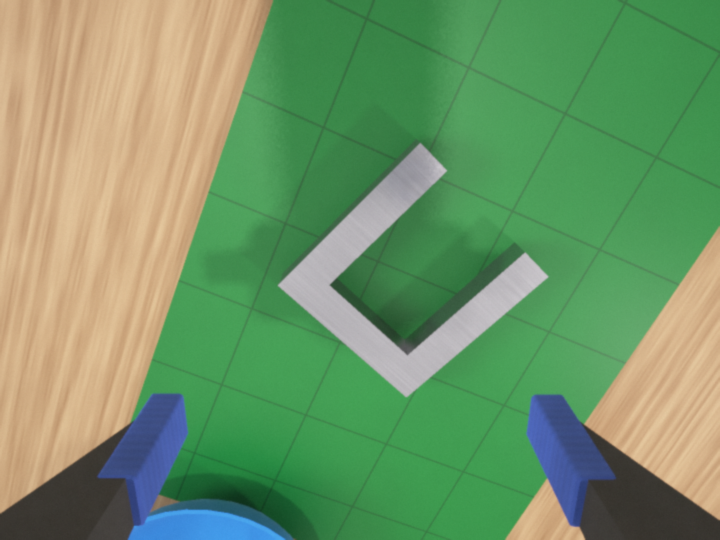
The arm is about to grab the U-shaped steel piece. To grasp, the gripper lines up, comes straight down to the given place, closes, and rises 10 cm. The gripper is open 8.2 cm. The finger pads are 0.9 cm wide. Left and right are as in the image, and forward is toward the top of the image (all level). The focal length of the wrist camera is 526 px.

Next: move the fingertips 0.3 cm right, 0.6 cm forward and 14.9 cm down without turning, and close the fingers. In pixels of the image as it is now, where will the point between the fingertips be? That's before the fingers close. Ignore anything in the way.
[364, 227]

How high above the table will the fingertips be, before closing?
2.2 cm

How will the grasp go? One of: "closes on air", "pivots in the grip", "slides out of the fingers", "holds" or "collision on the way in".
closes on air
